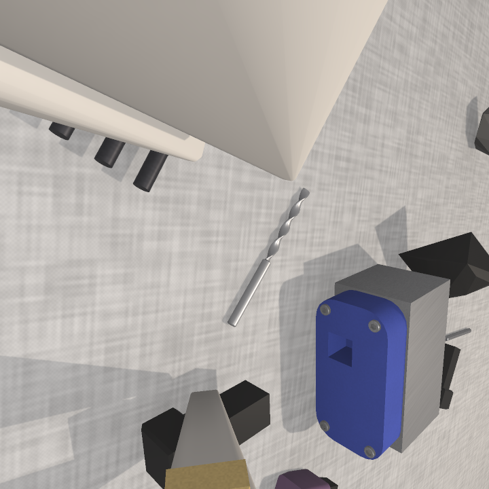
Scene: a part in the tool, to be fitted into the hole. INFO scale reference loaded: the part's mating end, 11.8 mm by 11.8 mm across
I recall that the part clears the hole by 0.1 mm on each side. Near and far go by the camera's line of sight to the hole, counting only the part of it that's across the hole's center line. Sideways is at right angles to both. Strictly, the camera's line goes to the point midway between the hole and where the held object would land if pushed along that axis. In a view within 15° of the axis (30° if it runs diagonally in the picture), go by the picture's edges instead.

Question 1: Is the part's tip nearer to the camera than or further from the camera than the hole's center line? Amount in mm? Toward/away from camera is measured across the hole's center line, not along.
0.7 mm nearer
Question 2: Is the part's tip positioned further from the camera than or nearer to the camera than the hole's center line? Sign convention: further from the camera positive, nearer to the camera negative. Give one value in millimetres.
-0.7
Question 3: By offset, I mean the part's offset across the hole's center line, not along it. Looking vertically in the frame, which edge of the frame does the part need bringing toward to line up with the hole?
The top edge
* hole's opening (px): [339, 349]
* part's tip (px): [257, 401]
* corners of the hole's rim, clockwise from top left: [328, 331], [352, 340], [351, 367], [328, 357]
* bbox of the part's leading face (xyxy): [245, 379, 270, 424]
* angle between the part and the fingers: 54.9°
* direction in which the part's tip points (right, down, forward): [0.74, -0.20, 0.65]
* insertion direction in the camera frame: [0.74, -0.20, 0.65]
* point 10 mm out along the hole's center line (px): [325, 358]
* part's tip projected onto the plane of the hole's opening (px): [341, 349]
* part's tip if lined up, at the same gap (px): [255, 400]
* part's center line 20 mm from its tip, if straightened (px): [212, 429]
